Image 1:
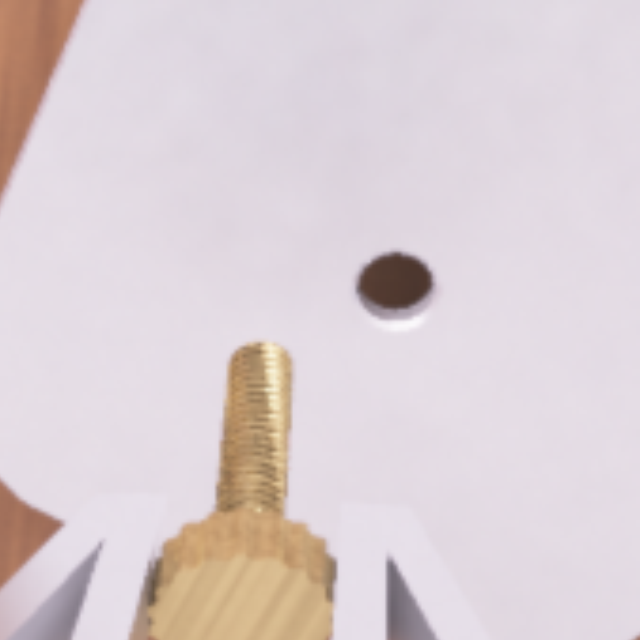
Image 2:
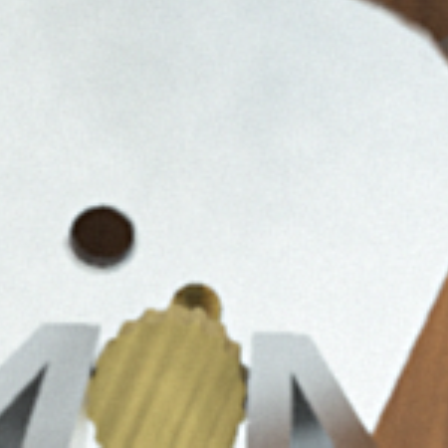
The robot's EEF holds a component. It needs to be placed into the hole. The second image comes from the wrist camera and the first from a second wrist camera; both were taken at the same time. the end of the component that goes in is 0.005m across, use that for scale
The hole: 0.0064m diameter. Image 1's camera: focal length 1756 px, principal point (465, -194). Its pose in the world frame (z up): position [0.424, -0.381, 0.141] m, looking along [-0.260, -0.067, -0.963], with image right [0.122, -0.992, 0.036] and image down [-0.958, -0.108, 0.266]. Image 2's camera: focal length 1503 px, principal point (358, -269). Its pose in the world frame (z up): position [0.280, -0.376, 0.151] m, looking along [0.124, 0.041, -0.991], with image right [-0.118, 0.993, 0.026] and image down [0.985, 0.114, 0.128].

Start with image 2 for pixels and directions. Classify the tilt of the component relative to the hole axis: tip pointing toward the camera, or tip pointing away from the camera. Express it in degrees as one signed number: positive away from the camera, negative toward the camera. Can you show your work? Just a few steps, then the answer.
If it were straight, the component would be seen about 29° from end-on
It's seen about 17° from end-on
Its tail end leans 29 - 17 = 12° toward the camera, so its tip points away from the camera
Answer: +12

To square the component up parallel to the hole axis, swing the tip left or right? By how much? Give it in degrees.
Left, 4°
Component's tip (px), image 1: (261, 363)
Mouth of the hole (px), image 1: (395, 290)
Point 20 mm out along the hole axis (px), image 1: (395, 441)
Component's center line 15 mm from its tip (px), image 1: (249, 527)
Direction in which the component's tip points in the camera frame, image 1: [-0.05, -0.46, 0.89]
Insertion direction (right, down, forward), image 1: [-0.04, -0.27, 0.96]
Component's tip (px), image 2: (195, 309)
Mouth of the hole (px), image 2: (100, 239)
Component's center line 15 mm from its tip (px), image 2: (177, 367)
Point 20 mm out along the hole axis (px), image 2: (66, 350)
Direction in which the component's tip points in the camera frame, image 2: [-0.01, 0.08, 1.00]
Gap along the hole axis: 11.6 mm
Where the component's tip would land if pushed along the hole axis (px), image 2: (205, 247)
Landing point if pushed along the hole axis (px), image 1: (271, 281)

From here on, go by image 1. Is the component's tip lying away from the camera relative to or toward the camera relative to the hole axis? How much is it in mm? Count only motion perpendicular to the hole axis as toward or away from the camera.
Toward, 0.2 mm
